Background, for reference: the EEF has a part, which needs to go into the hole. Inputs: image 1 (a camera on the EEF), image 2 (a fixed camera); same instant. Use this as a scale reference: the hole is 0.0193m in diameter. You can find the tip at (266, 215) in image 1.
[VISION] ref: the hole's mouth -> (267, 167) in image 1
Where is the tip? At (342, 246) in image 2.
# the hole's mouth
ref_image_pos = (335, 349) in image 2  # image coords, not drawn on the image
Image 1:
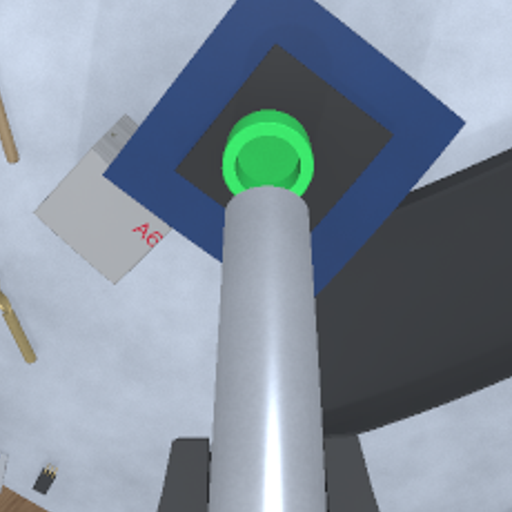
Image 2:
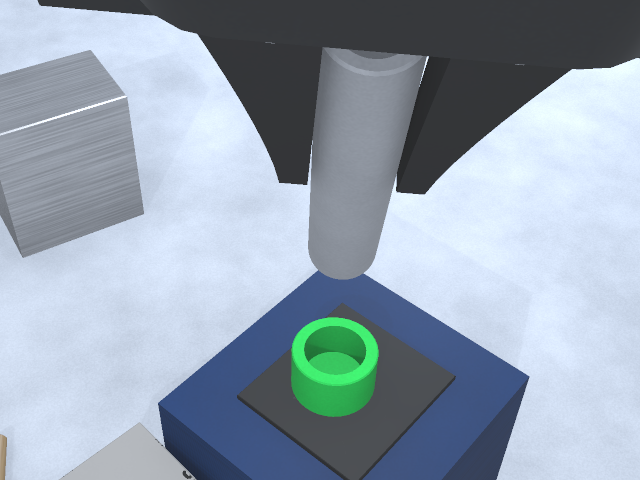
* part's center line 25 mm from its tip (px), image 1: (267, 304)
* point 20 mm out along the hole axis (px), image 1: (267, 190)
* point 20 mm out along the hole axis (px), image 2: (338, 307)
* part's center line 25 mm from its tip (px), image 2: (347, 213)
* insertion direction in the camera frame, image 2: [-0.03, 0.71, 0.70]
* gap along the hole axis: 42.9 mm
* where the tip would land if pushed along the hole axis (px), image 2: (335, 344)
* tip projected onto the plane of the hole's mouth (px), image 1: (268, 160)
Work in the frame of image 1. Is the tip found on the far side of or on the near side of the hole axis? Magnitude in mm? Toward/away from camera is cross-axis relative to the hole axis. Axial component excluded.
2.1 mm to the near side
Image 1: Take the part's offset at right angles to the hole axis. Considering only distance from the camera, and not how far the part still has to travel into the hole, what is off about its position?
It is too close to the camera
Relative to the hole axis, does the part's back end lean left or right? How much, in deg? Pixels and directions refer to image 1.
1 degree right
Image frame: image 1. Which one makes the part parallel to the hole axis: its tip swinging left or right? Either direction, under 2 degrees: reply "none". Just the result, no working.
none
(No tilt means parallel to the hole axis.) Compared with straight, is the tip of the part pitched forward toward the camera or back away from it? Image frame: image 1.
The tip is pitched forward toward the camera.
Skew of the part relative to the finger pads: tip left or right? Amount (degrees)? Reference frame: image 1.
2 degrees right
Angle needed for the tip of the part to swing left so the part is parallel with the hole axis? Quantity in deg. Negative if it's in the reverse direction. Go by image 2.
-2
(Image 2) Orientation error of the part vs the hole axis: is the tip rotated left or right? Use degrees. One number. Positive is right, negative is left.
-2
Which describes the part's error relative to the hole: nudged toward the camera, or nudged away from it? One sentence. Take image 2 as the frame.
It's nudged away from the camera.
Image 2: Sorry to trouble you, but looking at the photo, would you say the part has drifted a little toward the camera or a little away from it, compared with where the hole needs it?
away
